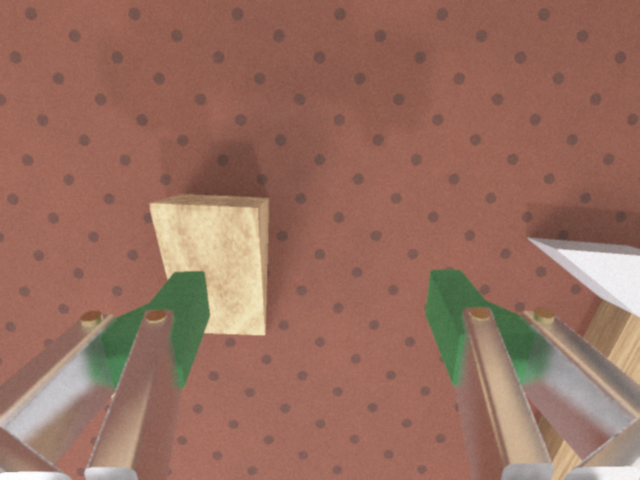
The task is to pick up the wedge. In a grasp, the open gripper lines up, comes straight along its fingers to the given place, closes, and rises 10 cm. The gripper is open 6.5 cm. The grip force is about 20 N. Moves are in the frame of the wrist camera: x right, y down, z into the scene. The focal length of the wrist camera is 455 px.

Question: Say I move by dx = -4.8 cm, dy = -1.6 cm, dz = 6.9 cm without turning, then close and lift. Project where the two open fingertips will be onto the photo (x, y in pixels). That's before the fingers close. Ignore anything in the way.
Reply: (138, 239) and (283, 238)

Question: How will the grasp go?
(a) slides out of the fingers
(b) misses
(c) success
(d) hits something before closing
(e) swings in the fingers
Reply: c
